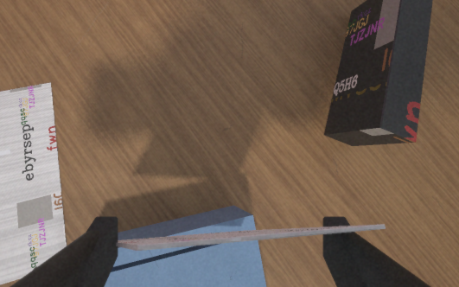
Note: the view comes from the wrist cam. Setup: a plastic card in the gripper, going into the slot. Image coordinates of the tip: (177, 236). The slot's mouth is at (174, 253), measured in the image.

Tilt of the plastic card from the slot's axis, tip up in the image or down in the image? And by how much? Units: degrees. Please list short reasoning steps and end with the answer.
Tip at (177, 236)
50 mm back along its center line: (218, 236)
If it were straight, that would be at (195, 274)
The difference has a component of 35.8 px up in the image
At about 4.25 px/mm, that's 35.8 / 4.25 = 8.4 mm
Its rear end leans asin(8.4 / 50) = 10° that way, so its tip points down in the image
Final answer: 10° down
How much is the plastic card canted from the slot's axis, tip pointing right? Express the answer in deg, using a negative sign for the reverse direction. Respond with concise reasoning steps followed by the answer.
Tip at (177, 236)
50 mm back along its center line: (218, 236)
If it were straight, that would be at (195, 274)
The difference has a component of 23.2 px right
At about 3.63 px/mm, that's 23.2 / 3.63 = 6.4 mm
Its rear end leans asin(6.4 / 50) = 7° that way, so its tip points left
Final answer: -7
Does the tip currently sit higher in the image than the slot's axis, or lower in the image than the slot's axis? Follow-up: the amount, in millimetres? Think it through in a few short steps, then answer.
Tip at (177, 236), slot at (174, 253)
Gap along the axis ≈ 7.3 mm
Pushed straight in, it lands at (176, 233)
Its miss has a component of 20.1 px up in the image
Scale that way ≈ 2.81 px/mm
Offset = 20.1 / 2.81 = 7.2 mm
Final answer: 7.2 mm higher
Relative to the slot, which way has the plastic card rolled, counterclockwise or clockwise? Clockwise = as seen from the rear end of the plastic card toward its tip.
Clockwise
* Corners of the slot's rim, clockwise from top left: (105, 269), (236, 235), (236, 239), (105, 273)
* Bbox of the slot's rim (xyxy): [105, 235, 236, 273]
